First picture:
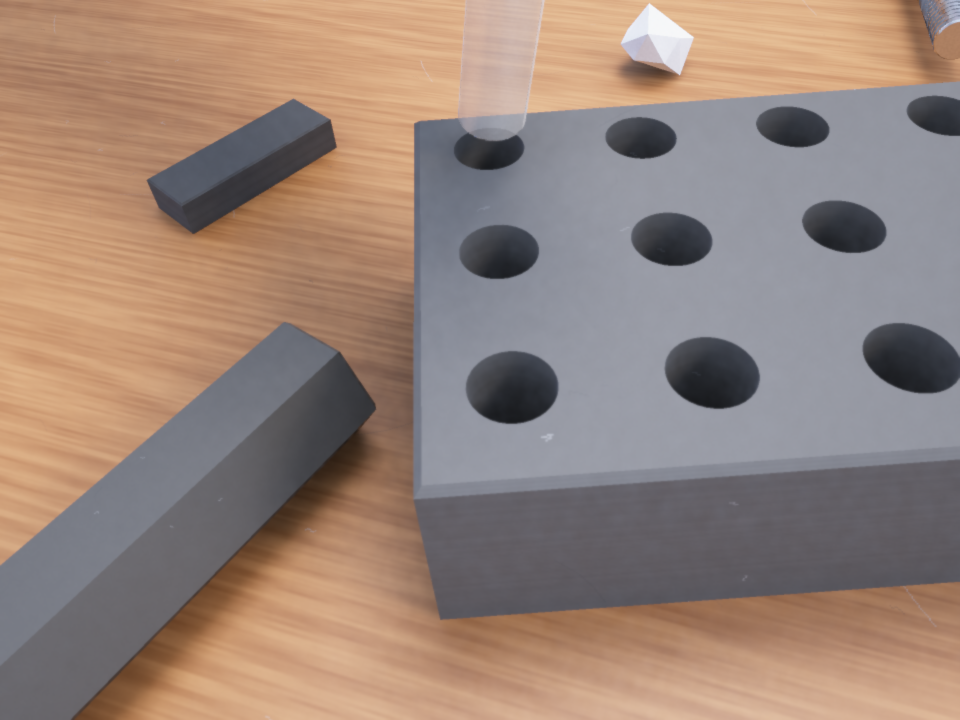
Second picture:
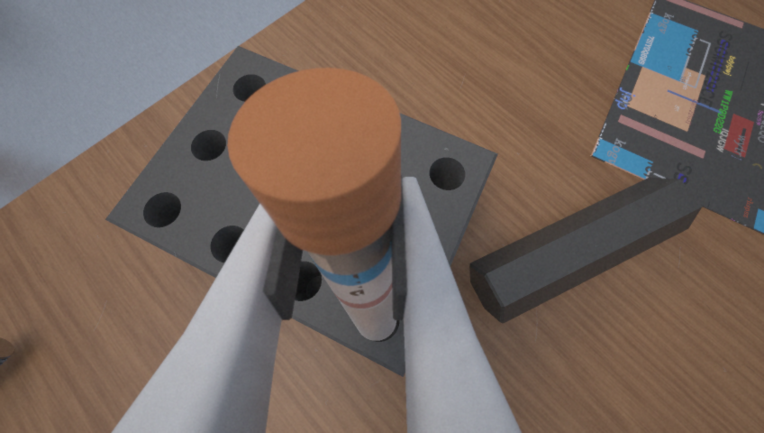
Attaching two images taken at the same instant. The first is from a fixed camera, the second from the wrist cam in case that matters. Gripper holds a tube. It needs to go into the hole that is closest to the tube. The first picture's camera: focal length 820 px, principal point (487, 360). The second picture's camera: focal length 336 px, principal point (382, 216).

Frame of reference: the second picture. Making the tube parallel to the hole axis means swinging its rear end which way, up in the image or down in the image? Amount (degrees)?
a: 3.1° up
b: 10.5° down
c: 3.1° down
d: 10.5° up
b
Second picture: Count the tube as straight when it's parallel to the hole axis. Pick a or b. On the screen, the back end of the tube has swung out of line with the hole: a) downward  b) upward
b
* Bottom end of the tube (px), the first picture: (491, 119)
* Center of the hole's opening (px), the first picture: (489, 148)
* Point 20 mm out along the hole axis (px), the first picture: (485, 74)
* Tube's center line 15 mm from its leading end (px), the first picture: (497, 67)
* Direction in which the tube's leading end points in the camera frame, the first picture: [-0.08, 0.53, 0.84]
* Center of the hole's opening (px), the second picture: (379, 319)
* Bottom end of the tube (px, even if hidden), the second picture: (376, 319)
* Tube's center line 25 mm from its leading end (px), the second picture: (371, 305)
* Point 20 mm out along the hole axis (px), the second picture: (378, 319)
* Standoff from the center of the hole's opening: 7.8 mm
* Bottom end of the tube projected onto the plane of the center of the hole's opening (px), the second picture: (376, 319)
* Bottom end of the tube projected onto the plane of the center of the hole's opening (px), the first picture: (492, 147)
